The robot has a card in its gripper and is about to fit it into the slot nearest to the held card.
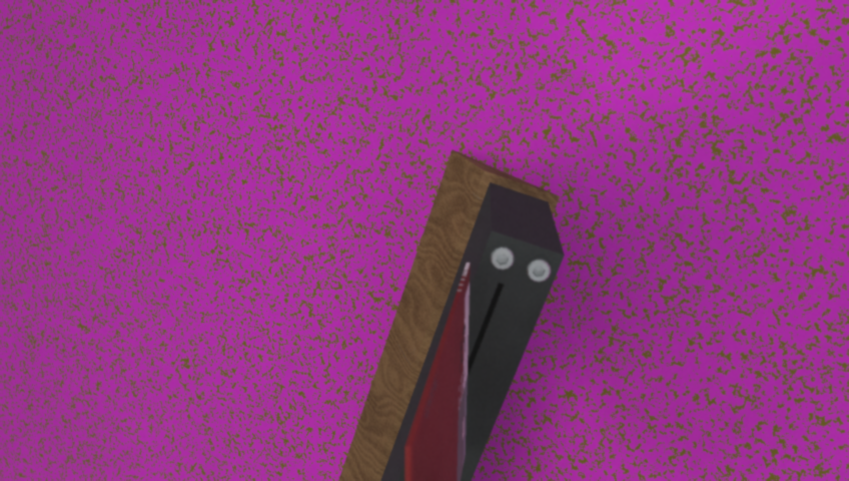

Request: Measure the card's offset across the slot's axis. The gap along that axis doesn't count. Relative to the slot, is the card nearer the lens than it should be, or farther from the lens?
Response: Nearer
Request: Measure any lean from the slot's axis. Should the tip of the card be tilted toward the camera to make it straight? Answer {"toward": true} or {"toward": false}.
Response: {"toward": true}
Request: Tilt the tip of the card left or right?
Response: Left
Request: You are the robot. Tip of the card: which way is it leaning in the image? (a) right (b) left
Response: a
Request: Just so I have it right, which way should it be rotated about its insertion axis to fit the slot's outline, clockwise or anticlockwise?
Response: Clockwise
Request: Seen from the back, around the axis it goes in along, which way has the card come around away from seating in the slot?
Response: Counterclockwise
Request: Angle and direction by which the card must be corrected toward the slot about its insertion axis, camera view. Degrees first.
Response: 18° clockwise
